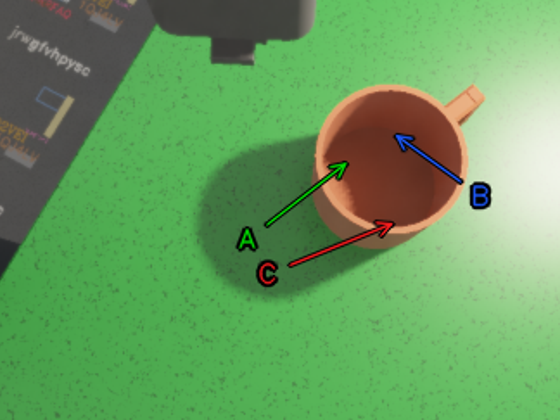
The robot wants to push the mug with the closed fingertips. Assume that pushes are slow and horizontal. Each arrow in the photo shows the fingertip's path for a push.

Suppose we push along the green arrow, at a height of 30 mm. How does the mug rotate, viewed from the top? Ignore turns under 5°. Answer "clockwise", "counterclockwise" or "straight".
clockwise
